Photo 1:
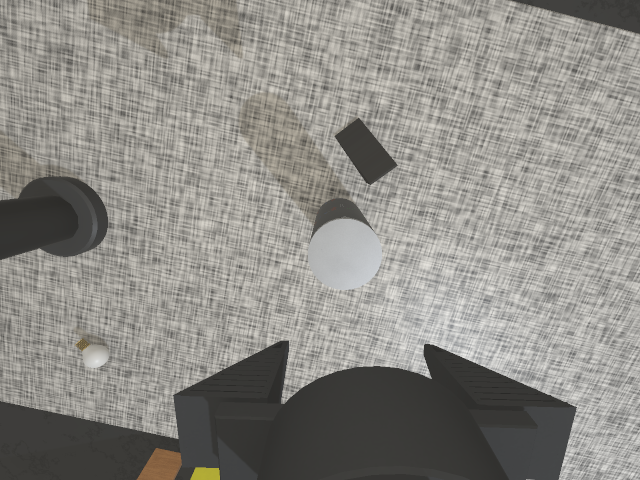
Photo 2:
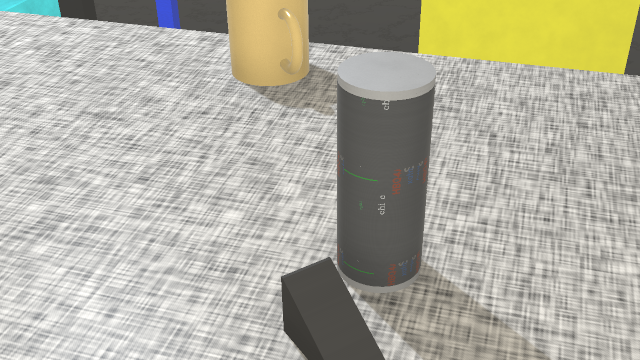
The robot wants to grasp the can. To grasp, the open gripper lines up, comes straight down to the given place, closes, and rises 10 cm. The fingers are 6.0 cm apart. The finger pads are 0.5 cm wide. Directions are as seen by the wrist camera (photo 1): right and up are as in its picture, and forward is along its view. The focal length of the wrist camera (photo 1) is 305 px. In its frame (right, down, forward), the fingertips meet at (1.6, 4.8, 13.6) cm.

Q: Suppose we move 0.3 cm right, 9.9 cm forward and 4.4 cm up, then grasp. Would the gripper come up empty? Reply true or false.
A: false
